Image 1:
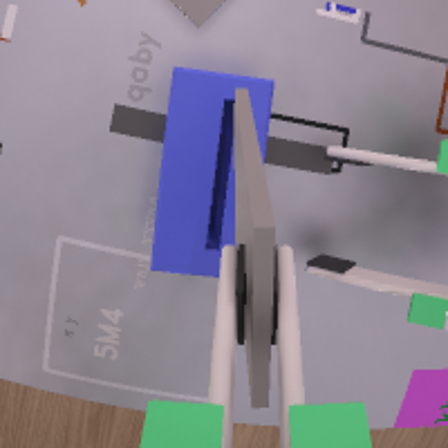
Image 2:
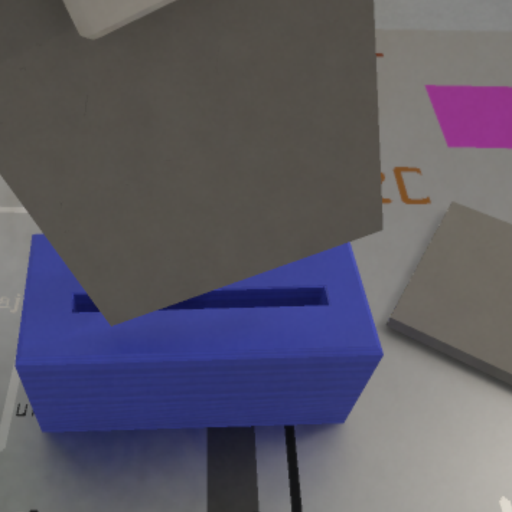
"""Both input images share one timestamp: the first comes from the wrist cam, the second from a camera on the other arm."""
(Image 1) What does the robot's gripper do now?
Tilt the gripped slat's back end 3° to the right and 18° toward the top of the picture, pivoting on its leading end. Turn it 9° clockwise, as seen from its back end. Move the gripped slat 6.4 mm to the left and 7.1 mm toward the bottom of the picture. Then slide it straight in.

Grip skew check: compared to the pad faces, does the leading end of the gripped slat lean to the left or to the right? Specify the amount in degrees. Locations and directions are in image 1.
Left, 5°

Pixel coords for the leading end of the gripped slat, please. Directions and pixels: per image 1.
(240, 166)

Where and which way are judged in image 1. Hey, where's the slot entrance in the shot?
(221, 176)

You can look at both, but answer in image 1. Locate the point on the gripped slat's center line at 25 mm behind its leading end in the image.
(244, 198)

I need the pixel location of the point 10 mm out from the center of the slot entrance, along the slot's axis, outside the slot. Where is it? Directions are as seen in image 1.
(223, 181)

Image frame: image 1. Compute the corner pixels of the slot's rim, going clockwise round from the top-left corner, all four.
(224, 99), (238, 100), (219, 250), (205, 249)

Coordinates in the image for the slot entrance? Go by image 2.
(200, 298)

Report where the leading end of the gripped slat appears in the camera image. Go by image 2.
(239, 272)

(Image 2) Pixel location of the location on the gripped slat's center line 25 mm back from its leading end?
(212, 197)

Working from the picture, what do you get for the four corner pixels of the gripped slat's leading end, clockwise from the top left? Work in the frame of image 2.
(109, 311), (374, 216), (383, 230), (111, 326)

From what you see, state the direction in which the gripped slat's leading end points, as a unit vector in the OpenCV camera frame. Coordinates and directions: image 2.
[0.32, 0.55, 0.77]

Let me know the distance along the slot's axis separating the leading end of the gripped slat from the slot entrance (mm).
16.8 mm

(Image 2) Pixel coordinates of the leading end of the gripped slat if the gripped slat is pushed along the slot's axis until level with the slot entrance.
(232, 314)

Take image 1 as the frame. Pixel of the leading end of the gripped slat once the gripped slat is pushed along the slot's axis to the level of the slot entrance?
(236, 160)

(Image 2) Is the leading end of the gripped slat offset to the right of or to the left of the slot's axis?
Right
